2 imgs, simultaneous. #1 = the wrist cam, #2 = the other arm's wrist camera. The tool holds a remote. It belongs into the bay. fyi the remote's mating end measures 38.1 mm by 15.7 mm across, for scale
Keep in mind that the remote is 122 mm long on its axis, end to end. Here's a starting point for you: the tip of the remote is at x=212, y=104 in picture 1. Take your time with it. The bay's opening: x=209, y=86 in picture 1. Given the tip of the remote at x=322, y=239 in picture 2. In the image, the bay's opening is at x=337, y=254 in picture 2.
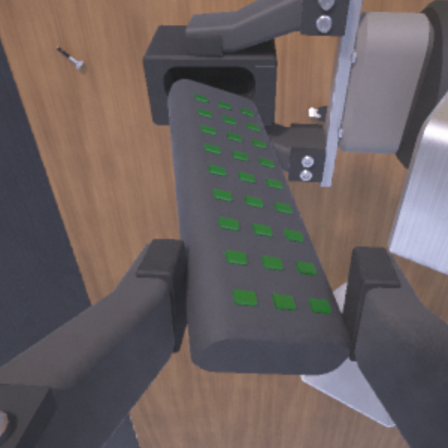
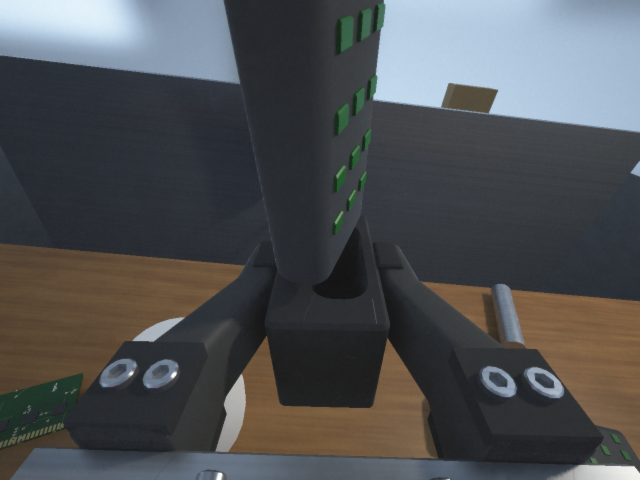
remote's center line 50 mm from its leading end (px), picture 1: x=230, y=171
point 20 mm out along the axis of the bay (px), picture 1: x=206, y=107
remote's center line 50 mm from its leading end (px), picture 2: x=319, y=43
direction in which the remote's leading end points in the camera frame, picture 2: [0.02, 0.71, 0.70]
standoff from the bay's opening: 7.2 mm
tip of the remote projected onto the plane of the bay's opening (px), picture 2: x=322, y=257
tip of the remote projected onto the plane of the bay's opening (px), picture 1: x=213, y=97
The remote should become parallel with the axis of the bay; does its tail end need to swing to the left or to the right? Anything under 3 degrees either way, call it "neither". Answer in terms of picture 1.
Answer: left
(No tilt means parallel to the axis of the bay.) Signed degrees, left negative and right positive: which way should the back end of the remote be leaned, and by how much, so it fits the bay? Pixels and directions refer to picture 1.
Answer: -10°
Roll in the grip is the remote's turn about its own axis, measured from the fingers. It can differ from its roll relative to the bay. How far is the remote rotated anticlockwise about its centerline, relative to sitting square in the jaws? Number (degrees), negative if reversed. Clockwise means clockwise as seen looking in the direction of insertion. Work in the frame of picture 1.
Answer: -22
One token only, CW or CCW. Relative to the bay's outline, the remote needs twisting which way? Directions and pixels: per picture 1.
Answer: CCW
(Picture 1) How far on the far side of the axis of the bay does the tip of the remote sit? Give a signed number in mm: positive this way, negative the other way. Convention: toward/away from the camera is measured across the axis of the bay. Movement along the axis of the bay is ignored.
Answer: 4.5
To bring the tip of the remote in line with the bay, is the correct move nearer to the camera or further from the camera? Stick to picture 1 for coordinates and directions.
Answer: nearer
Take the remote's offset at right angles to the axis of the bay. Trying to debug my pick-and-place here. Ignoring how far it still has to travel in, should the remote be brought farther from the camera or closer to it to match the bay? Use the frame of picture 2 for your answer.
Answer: Farther
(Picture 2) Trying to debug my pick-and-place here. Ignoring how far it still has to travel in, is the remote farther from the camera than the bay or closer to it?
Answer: Closer
